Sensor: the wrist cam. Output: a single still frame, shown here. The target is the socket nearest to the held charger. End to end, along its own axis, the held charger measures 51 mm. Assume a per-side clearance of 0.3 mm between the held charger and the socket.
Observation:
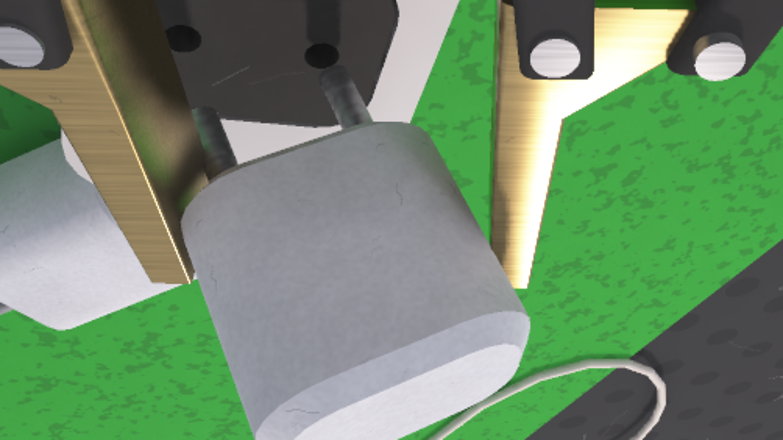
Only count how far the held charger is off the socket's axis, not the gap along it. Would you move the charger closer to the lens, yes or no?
Yes
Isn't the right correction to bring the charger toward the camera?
Yes
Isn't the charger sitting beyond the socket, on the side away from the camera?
Yes
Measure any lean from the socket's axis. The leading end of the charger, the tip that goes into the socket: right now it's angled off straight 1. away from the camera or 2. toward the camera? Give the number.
2
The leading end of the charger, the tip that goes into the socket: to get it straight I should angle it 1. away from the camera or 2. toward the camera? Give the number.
1
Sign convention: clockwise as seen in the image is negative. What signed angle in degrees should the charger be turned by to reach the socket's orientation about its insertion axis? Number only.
-18
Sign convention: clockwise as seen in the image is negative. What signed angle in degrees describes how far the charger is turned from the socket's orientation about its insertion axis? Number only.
18
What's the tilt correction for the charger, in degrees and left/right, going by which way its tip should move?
15° right
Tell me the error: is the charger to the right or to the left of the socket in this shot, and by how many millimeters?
To the right, 1.4 millimeters
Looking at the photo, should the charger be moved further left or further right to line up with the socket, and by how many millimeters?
Further left, 1.4 mm
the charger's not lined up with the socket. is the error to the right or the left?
to the right
